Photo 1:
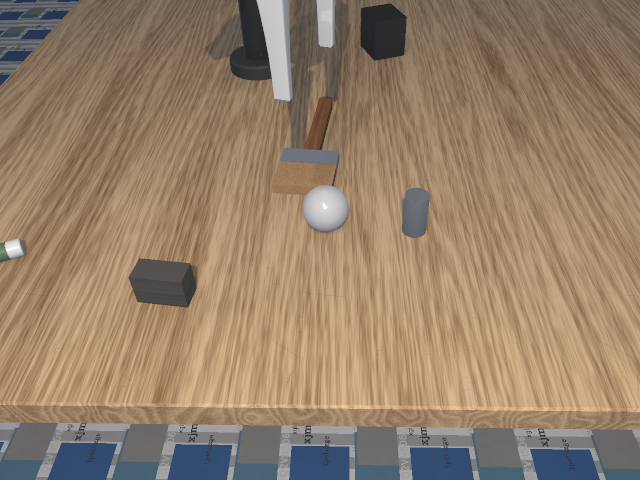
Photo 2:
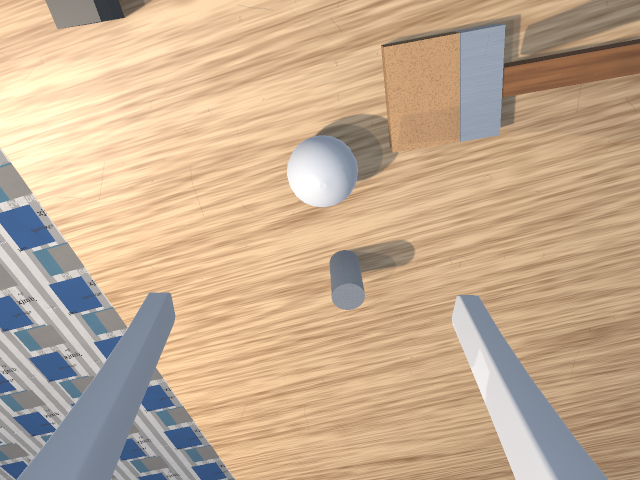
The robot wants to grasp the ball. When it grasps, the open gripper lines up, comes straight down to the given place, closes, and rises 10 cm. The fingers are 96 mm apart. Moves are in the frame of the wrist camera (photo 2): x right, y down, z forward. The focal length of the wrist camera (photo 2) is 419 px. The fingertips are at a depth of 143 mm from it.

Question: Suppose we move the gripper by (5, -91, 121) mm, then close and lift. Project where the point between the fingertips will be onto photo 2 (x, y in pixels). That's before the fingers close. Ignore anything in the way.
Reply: (325, 132)

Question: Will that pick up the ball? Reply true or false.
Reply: false
